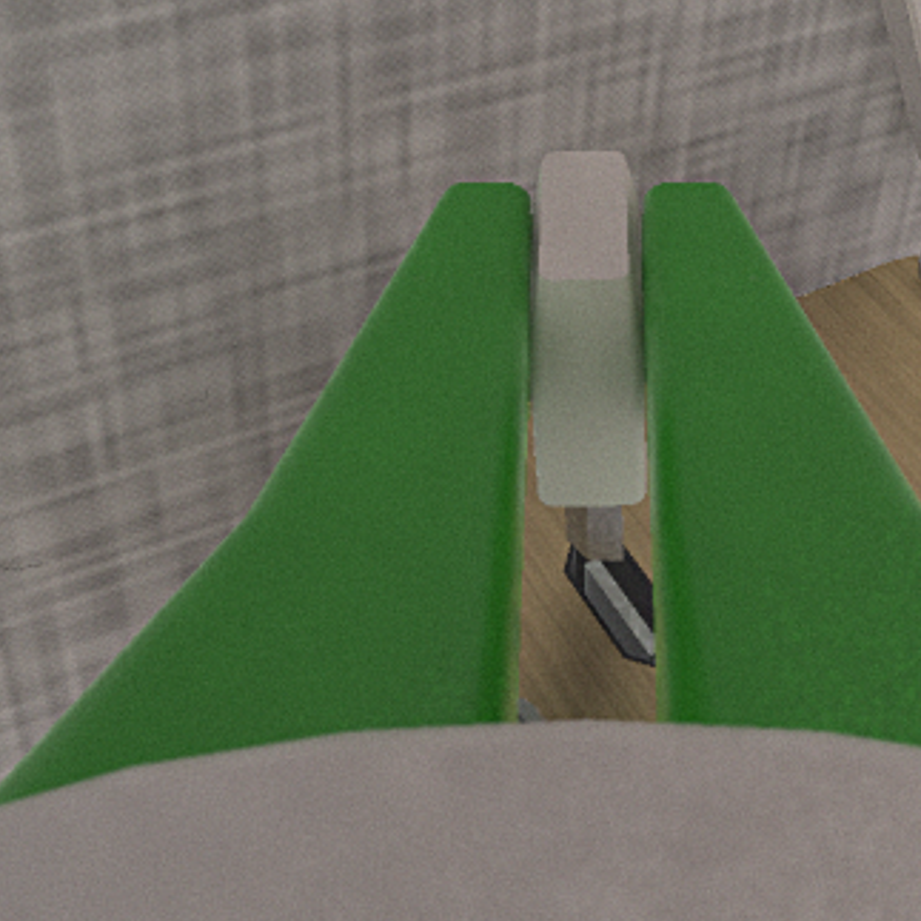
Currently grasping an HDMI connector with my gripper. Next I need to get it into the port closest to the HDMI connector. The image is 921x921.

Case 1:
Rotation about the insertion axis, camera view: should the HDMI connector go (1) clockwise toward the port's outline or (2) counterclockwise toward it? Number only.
2

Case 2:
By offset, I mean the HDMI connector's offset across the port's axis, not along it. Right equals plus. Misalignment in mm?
-2.6 mm

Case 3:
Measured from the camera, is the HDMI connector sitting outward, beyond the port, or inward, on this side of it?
Outward

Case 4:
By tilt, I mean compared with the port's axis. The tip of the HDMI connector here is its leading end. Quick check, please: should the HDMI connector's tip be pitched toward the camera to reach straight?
Yes

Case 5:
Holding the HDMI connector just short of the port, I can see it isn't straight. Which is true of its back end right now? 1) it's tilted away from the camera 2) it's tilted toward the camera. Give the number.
2

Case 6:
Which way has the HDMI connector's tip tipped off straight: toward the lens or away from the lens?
Away from the lens, by 2°.

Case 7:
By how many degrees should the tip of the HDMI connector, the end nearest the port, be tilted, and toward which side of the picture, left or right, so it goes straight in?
2° to the left
